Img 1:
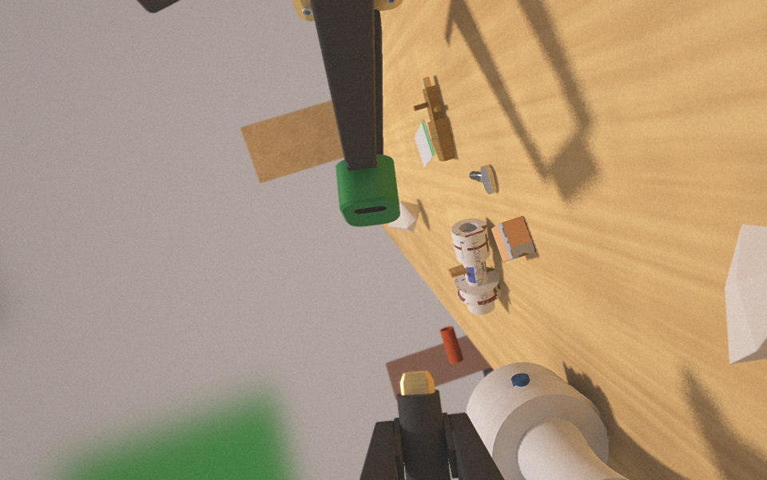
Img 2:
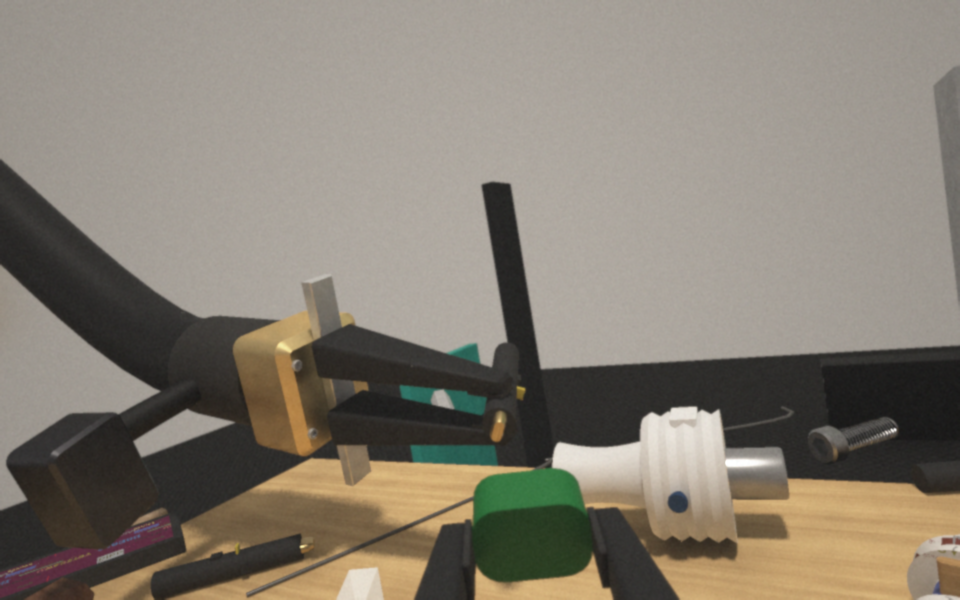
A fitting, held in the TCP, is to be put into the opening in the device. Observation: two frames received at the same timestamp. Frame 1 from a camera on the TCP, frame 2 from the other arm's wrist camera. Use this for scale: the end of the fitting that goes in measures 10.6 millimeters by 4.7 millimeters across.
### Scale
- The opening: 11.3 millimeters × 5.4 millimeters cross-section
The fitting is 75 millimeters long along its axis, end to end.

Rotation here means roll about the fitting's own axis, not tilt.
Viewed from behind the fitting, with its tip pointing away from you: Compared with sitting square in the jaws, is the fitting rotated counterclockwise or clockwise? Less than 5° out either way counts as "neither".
counterclockwise
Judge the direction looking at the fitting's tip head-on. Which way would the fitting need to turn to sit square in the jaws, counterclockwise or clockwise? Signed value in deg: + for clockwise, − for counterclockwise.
-20
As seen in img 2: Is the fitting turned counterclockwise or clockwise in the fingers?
clockwise
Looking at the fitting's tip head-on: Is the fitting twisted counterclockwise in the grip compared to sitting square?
no
